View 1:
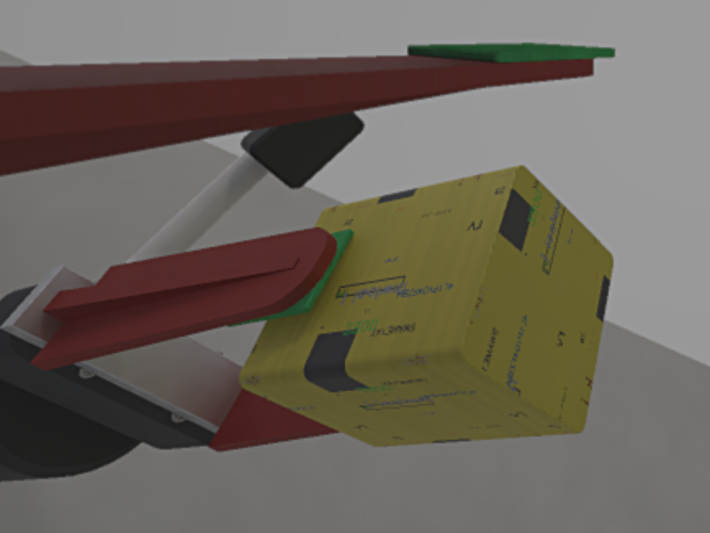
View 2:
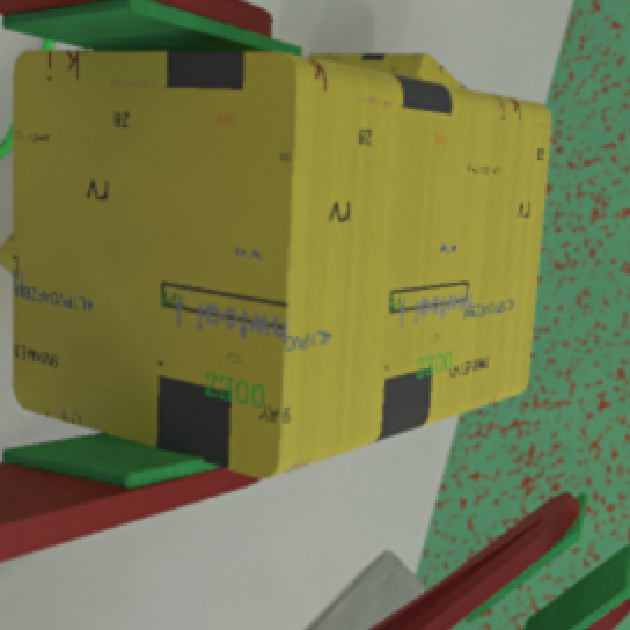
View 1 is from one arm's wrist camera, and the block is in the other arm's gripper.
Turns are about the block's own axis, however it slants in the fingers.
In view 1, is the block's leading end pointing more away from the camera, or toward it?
toward

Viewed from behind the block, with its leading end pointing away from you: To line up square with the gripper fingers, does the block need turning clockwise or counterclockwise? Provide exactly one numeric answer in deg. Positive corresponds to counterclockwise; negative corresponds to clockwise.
5

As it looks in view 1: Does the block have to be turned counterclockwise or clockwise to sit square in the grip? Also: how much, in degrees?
clockwise, 5°

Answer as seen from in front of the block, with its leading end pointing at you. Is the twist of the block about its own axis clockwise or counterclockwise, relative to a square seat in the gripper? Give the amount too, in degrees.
counterclockwise, 5°
